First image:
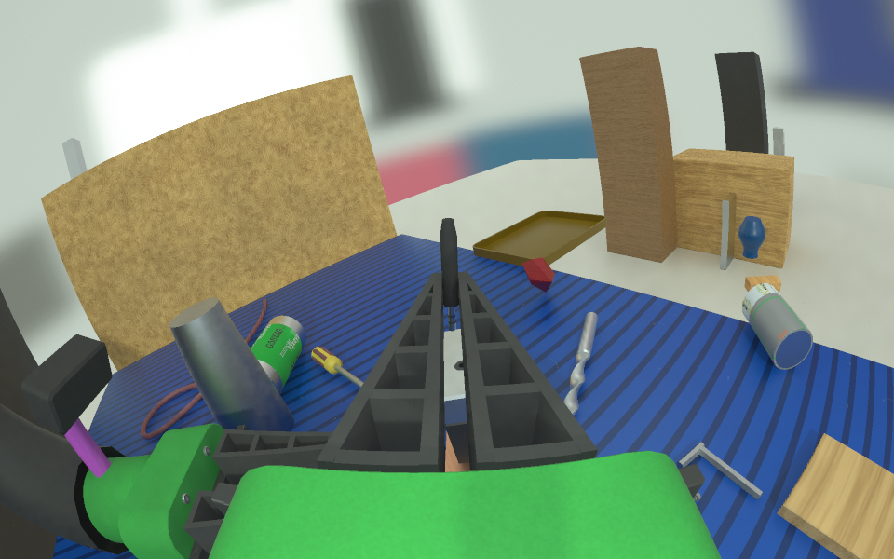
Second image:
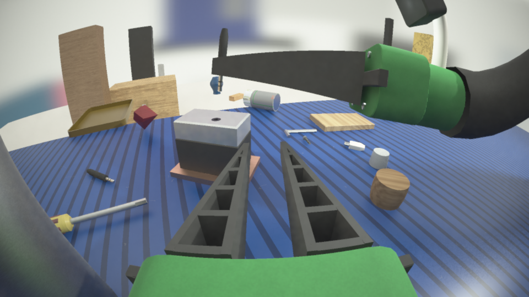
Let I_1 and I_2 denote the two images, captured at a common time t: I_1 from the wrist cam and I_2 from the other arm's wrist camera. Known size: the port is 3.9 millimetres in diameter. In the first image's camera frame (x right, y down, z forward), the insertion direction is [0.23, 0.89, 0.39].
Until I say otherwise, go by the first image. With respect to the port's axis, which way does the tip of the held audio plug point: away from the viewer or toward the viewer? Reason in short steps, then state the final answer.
If it were straight, the held audio plug would be seen about 59° from end-on
It's seen about 57° from end-on
Its top leans 59 - 57 = 2° toward the viewer, so its tip points away from the viewer
Answer: Away
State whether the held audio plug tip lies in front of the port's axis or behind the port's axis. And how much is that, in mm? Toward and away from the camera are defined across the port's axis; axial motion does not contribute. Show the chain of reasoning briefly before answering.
The first image: tip at [452, 329], port at [462, 365]
The second image: tip at [219, 91], port at [216, 119]
Let g be the gap along the axis, d the offset away from the first image's camera, and s the offset to the right in the first image
s ≈ -0.2 mm
In the first image it looks 17.1 mm out along the axis: 0.8 g + 0.6 d = 17.1
In the second image it looks 4.3 mm across the axis (right is positive): -0.96 d + 0.29 s = 4.3
Solving: g = 24.8 mm, d = -4.5 mm
Answer: 4.5 mm in front
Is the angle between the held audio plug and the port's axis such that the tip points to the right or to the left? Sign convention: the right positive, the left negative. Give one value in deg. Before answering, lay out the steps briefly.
Tip at [452, 329]
50 mm back along its center line: [448, 226]
If it were straight, that would be at [424, 228]
The difference has a component of 23.1 px to the right
At about 2.43 px/mm, that's 23.1 / 2.43 = 9.5 mm
Its top leans asin(9.5 / 50) = 11° that way, so its tip points to the left
Answer: -11
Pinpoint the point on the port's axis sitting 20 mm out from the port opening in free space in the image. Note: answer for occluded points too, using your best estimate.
[453, 333]
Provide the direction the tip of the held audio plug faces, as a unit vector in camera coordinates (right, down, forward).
[0.04, 0.91, 0.42]
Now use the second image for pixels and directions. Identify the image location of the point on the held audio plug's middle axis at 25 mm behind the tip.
[221, 61]
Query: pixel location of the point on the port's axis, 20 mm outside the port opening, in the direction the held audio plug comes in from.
[214, 97]
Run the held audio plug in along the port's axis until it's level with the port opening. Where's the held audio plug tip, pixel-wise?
[221, 119]
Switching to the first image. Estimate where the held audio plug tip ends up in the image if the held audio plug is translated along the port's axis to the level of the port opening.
[463, 370]
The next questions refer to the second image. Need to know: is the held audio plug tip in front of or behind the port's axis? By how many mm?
1.5 mm in front
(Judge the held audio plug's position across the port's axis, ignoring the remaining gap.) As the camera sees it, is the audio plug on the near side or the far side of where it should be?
the near side
